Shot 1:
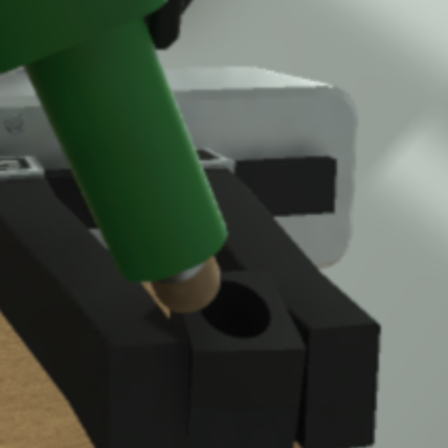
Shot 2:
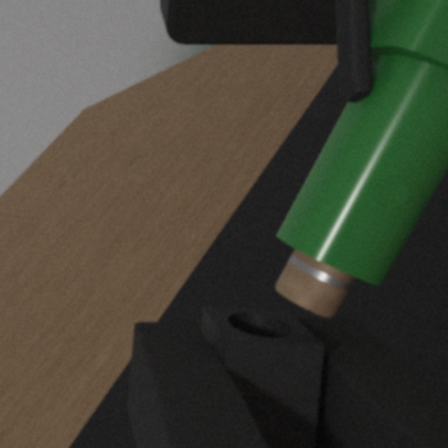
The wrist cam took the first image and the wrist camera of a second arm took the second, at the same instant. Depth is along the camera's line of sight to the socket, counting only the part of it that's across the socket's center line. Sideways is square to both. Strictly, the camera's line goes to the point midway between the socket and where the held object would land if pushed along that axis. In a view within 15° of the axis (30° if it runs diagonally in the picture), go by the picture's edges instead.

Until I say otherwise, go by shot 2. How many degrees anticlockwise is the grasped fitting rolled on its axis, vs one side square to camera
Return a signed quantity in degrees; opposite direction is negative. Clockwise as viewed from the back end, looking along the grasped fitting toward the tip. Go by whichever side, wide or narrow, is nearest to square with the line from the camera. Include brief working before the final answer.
Across its tip, its midline runs from (277,291) to (327,313)
Square to the camera, that would run from (276,289) to (329,315)
So it's rolled about 22° anticlockwise
Answer: 22

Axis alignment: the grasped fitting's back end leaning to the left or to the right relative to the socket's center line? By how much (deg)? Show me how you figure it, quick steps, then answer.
Tip at (302,302)
30 mm back along its center line: (400,125)
If it were straight, that would be at (319,109)
The difference has a component of 84.0 px to the right
At about 7.65 px/mm, that's 84.0 / 7.65 = 11.0 mm
Its back end leans asin(11.0 / 30) = 22° that way, so its tip points to the left
Answer: 22° right

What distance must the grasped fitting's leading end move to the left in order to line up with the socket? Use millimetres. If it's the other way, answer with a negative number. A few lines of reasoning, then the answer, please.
Tip at (302,302), socket at (259,324)
Gap along the axis ≈ 3.9 mm
Pushed straight in, it lands at (300,326)
Its miss has a component of 41.5 px to the right
Scale that way ≈ 7.06 px/mm
Offset = 41.5 / 7.06 = 5.9 mm
Answer: 5.9
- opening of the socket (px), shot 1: (233,307)
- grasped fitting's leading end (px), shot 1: (188,283)
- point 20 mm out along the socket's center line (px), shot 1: (245,167)
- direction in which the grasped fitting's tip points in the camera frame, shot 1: [0.38, 0.86, 0.34]
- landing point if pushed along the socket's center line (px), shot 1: (186,309)
